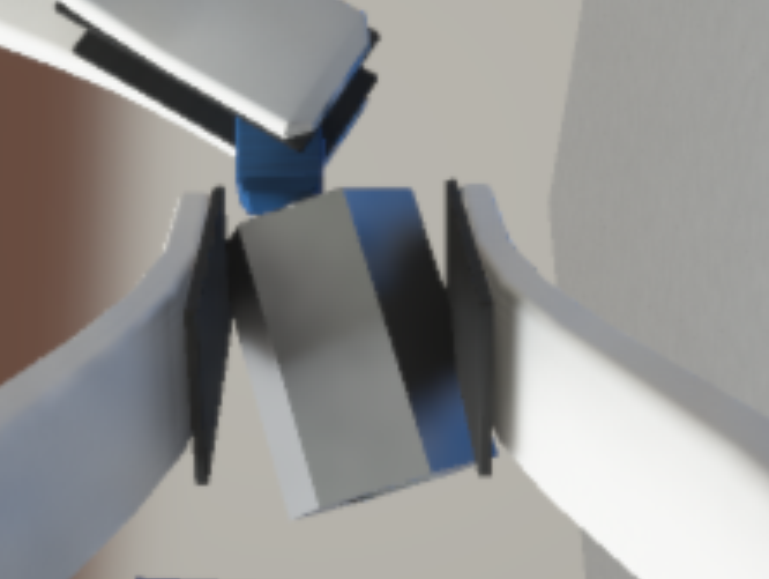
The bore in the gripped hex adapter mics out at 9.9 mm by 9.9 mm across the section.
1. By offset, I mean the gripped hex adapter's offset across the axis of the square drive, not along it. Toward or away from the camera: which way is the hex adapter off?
Toward the camera
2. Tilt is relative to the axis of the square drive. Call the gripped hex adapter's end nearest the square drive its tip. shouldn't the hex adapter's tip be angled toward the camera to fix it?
no
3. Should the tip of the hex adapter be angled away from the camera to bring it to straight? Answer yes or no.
yes
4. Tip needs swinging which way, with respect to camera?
Away from the camera.
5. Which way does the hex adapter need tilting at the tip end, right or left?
Right
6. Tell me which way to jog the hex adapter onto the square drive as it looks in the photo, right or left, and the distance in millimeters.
Left, 3 millimeters
